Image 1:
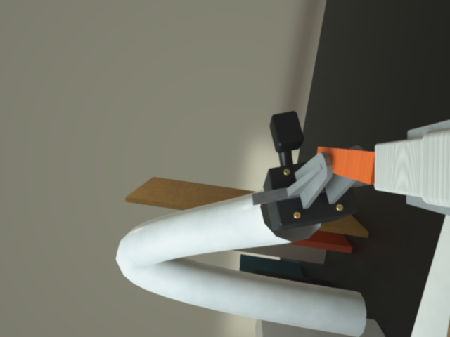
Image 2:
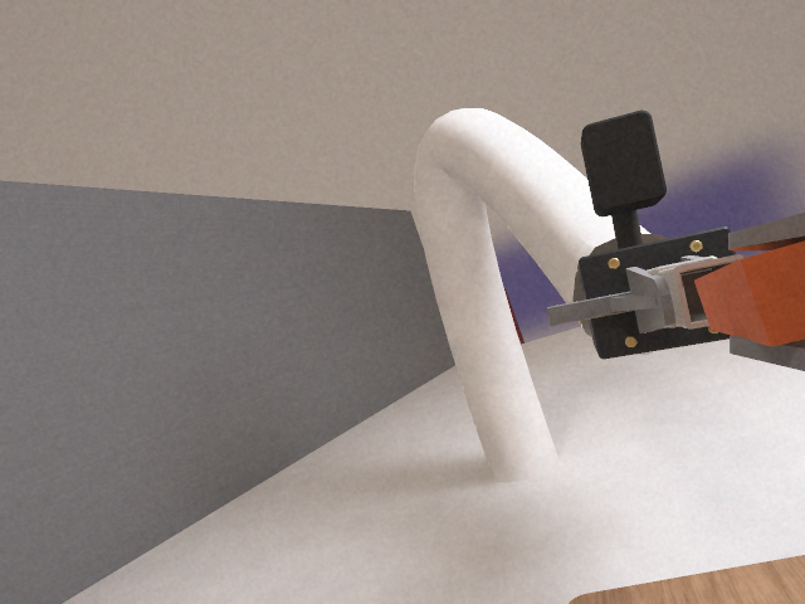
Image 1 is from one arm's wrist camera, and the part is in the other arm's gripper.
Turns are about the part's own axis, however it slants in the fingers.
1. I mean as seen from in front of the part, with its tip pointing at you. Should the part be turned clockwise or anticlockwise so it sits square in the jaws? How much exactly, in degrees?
anticlockwise, 16°
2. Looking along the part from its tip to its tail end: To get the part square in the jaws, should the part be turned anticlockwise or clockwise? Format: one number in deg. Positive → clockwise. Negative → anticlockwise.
-16
